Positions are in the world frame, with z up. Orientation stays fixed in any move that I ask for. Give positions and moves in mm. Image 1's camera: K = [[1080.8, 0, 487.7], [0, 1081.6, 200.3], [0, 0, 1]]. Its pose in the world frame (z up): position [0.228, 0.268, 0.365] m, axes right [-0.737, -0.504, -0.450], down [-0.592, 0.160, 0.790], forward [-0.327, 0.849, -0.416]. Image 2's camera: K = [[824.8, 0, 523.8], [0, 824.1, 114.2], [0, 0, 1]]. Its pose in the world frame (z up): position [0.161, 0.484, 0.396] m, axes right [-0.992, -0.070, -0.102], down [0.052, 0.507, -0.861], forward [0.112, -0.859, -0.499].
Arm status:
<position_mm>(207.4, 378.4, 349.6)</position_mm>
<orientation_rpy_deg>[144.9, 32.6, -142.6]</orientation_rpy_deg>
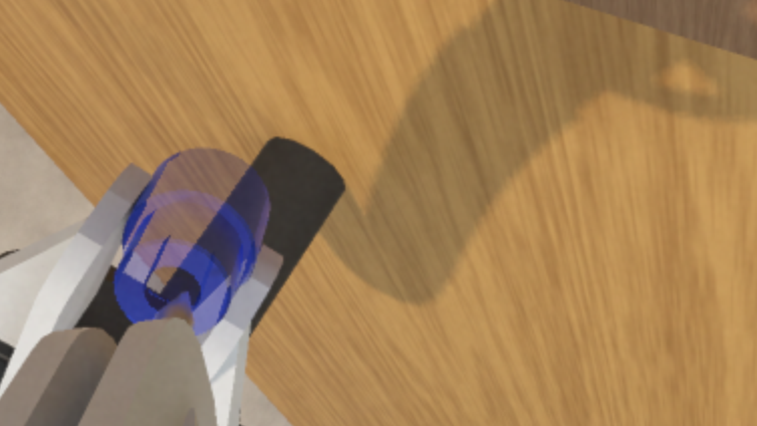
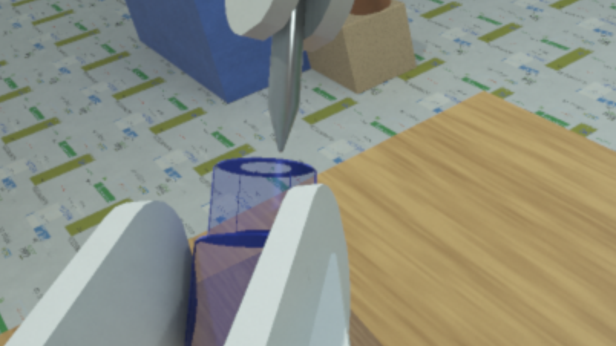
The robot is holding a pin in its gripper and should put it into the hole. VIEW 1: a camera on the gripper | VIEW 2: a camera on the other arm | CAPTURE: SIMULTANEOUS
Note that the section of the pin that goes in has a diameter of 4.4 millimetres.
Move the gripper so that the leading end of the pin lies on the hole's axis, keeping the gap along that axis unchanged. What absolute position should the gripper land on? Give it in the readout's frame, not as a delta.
(208.2, 380.1, 351.4)
